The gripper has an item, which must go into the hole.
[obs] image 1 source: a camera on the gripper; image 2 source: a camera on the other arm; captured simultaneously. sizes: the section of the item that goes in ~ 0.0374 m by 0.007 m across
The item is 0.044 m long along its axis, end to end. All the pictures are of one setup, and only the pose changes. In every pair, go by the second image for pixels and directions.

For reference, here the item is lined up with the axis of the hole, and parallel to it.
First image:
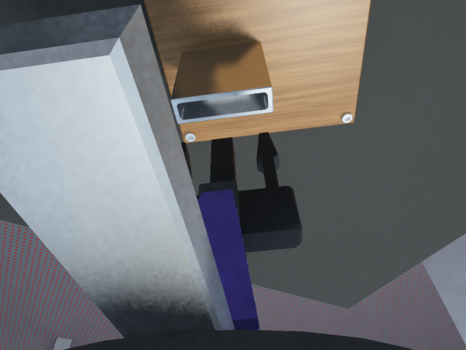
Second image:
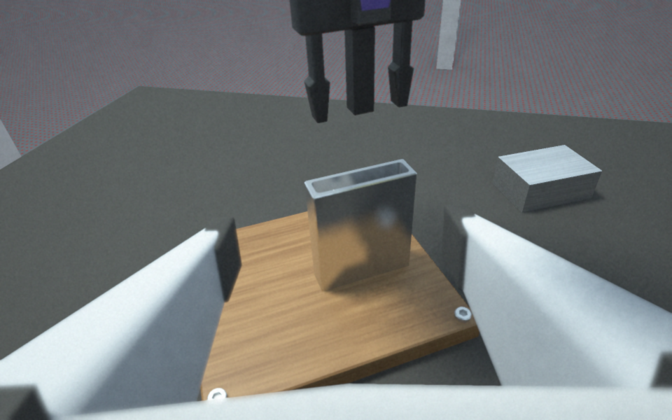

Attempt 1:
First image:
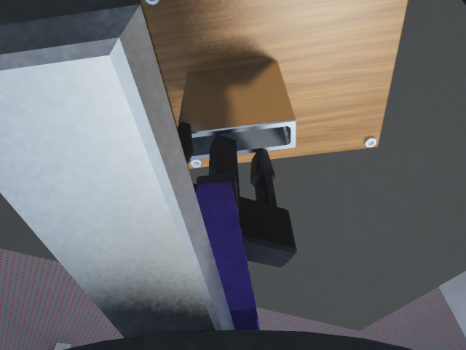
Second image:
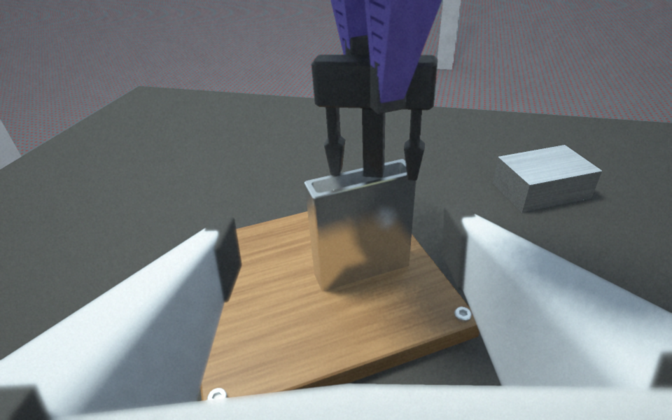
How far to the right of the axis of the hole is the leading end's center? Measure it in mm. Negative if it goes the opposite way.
5

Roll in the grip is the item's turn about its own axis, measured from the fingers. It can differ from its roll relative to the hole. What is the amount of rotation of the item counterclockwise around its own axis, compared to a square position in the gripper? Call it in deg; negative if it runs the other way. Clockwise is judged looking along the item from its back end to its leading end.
-31.2

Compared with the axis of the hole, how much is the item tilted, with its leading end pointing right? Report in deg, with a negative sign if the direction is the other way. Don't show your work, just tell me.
0.7

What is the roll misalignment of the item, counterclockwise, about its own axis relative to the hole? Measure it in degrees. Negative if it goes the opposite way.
-31.2

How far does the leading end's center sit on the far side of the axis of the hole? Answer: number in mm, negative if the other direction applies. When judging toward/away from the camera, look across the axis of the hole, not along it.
2

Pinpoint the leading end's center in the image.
(373, 173)

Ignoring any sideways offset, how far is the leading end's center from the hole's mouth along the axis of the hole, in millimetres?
0 mm

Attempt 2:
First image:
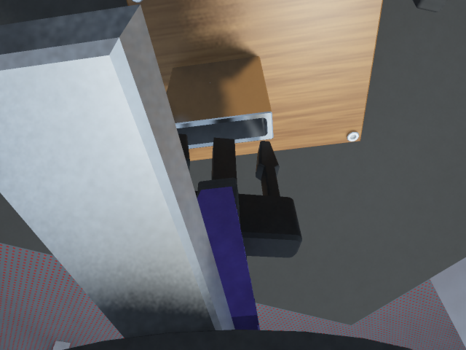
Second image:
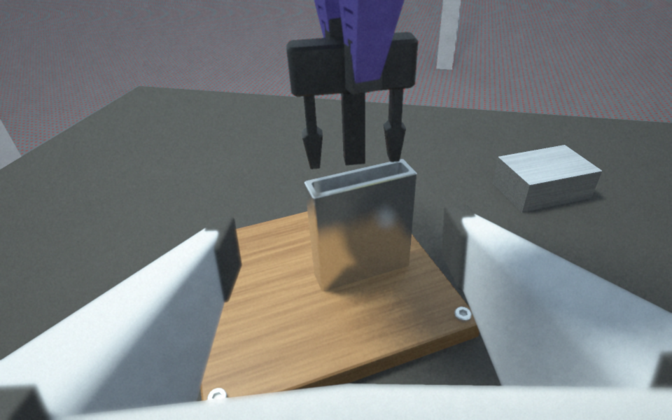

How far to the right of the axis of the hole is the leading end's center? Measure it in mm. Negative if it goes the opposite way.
-2

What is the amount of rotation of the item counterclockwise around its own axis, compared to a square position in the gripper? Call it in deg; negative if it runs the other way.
-14.3

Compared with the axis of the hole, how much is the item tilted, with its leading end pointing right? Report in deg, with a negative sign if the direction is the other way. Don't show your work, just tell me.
0.0

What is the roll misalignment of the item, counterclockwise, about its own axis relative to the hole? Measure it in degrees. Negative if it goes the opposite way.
-14.3

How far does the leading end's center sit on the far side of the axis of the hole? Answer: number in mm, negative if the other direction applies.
0

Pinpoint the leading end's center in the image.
(354, 160)

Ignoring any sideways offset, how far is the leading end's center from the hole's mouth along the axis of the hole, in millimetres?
7 mm

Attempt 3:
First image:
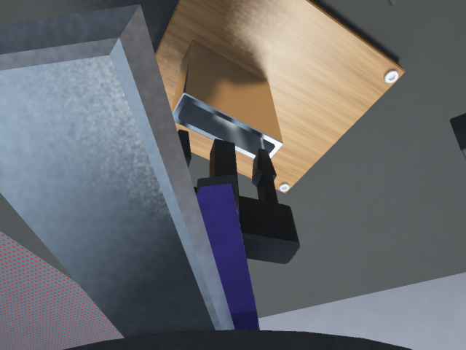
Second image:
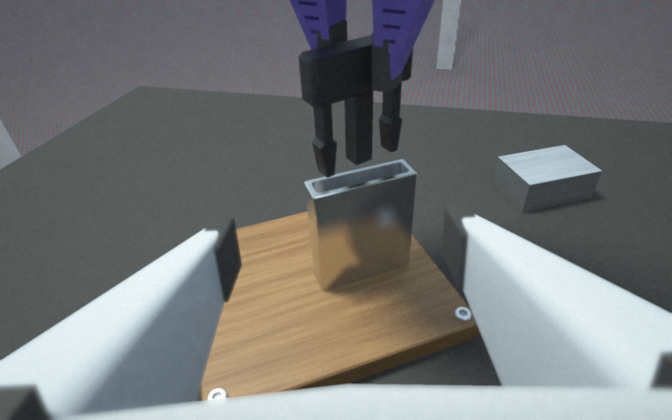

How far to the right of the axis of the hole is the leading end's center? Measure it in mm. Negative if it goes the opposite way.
-1

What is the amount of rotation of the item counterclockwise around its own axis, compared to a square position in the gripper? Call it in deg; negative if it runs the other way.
-25.0

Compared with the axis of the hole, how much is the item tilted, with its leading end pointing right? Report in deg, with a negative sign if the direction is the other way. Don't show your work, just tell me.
-0.5

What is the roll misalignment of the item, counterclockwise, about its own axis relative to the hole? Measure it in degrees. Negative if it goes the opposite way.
13.5

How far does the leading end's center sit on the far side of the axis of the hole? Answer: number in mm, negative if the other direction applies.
4

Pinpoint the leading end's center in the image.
(358, 159)

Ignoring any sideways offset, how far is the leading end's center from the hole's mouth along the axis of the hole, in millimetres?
6 mm

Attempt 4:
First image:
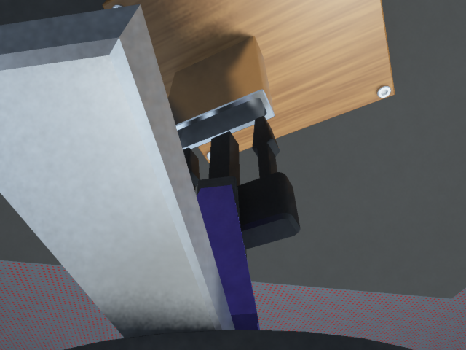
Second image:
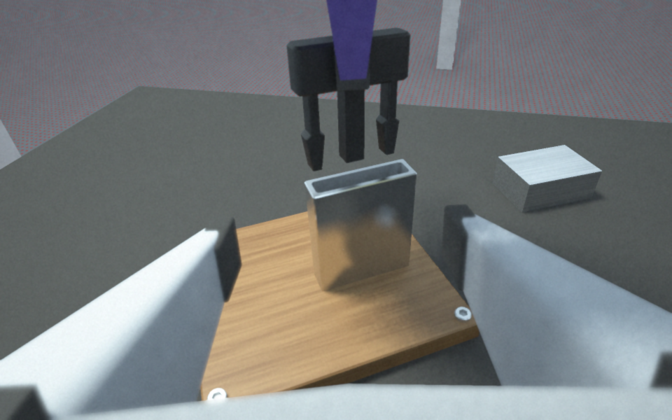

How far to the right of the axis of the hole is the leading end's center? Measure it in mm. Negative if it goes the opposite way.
-3

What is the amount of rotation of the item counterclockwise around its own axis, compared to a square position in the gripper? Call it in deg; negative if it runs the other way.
20.4

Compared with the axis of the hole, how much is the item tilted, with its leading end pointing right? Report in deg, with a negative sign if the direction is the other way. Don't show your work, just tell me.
-0.6

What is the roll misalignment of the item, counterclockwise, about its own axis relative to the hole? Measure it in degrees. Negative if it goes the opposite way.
2.8

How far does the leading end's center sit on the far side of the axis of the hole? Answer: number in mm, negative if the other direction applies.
2

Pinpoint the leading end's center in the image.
(351, 158)

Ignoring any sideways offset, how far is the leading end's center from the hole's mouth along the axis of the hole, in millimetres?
7 mm

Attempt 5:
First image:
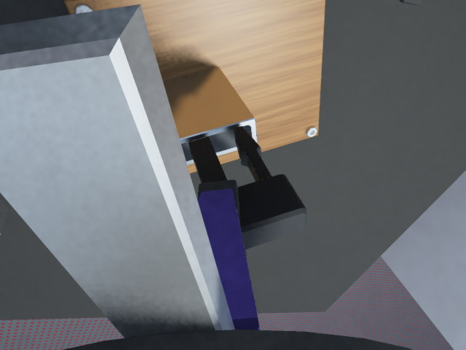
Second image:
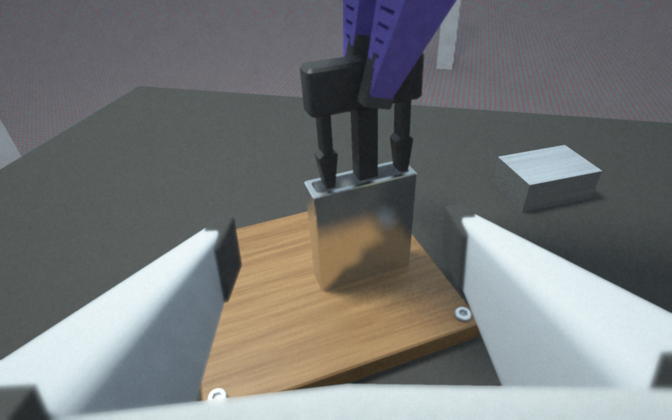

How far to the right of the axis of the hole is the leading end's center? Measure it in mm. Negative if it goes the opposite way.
2

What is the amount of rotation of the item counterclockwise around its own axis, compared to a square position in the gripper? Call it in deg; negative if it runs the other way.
0.0

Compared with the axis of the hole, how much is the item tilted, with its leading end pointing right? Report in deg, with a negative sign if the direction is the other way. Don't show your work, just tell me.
0.8

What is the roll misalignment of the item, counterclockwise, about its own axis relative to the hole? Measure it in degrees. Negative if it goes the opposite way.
0.0

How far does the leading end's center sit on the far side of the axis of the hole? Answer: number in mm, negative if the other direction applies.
-2

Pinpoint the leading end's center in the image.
(365, 175)

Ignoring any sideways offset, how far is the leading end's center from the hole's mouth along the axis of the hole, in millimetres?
2 mm
